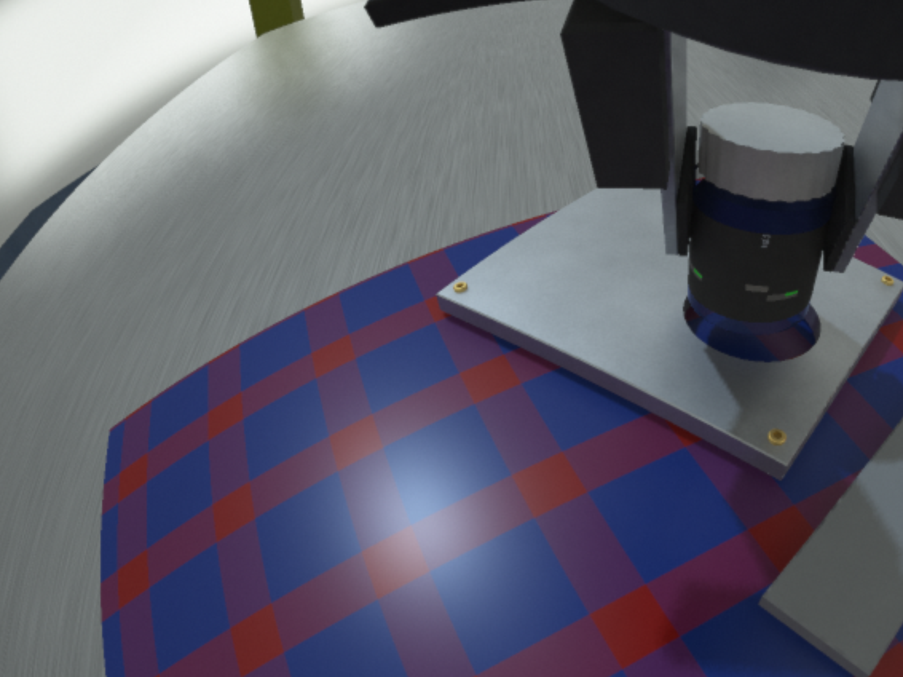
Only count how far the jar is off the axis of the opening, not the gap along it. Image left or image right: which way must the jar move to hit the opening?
Image right
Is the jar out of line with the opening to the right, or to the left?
left
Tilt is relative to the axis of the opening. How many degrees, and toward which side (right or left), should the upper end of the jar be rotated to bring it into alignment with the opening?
3° to the right
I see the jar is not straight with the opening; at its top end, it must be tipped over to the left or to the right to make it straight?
It must be tipped to the right.
